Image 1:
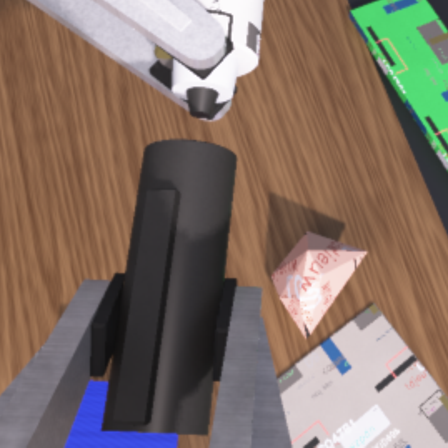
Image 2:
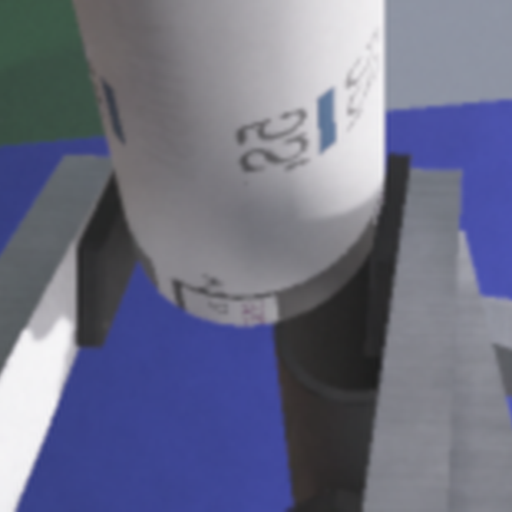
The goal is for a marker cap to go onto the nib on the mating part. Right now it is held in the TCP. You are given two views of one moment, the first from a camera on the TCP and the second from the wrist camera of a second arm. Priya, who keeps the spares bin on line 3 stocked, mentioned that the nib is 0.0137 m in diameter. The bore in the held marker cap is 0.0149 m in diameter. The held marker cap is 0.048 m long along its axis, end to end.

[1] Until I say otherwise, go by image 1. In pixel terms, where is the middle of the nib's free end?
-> [200, 114]
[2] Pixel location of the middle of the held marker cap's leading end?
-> [191, 153]
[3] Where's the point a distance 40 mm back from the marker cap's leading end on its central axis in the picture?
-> [161, 381]
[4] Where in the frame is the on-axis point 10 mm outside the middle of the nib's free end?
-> [194, 162]
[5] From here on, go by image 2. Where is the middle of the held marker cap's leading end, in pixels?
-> [362, 314]
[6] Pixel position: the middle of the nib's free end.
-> [266, 265]
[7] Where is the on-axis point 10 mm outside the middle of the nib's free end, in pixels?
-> [271, 309]
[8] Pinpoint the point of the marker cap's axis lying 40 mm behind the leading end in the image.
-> [366, 460]
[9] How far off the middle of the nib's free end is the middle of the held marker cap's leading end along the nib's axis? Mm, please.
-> 10.8 mm
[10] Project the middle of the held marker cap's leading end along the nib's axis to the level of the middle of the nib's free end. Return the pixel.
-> [361, 267]
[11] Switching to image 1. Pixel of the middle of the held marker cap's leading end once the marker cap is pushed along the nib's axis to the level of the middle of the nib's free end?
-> [197, 99]
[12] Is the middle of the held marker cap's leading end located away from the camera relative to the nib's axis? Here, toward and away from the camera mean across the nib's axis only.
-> No
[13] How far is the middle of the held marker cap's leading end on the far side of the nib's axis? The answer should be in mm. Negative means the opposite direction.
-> -8.7
